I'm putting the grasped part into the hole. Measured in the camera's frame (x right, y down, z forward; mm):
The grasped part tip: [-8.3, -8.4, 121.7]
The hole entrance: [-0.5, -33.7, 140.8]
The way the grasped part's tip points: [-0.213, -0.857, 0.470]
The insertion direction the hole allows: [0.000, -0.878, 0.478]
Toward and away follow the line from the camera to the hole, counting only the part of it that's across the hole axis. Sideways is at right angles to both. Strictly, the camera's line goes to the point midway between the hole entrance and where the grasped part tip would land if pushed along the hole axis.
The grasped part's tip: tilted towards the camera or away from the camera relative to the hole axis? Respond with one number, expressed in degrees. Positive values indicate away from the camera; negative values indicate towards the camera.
1
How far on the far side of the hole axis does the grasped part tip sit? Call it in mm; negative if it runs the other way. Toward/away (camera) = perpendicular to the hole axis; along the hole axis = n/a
-4
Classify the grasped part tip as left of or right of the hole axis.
left
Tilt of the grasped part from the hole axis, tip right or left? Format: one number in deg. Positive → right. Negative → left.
-12
